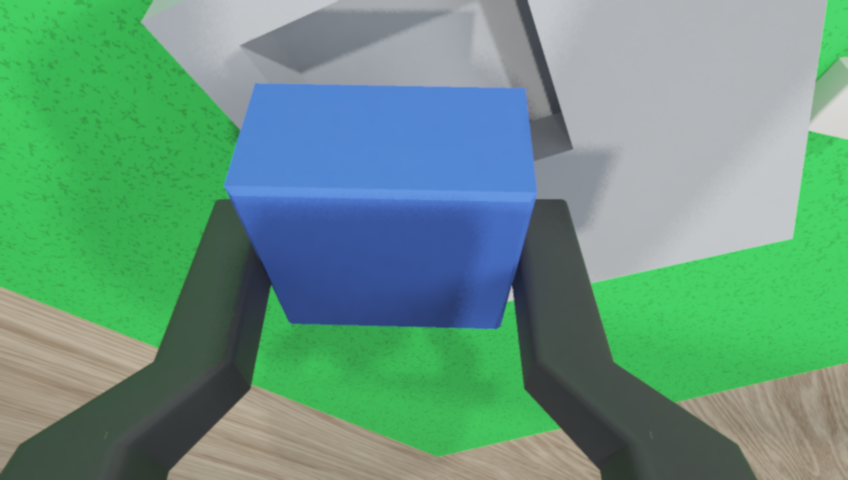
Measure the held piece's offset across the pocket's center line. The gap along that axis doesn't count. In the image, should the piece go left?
No

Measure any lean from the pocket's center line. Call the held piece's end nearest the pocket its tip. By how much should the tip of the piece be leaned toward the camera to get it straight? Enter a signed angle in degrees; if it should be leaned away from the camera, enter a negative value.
-4°

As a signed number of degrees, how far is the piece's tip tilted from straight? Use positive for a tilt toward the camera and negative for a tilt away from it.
+4°

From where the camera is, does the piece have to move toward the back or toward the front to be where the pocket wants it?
front

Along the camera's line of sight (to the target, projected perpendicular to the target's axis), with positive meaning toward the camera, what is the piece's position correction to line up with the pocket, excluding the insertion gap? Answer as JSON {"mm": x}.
{"mm": 4}

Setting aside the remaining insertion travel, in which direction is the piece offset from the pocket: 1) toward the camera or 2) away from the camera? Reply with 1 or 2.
2

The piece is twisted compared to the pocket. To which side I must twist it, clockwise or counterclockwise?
Counterclockwise

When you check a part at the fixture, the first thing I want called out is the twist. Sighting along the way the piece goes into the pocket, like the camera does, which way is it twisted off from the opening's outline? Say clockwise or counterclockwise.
clockwise

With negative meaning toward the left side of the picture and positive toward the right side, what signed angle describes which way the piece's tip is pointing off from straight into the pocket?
+2°
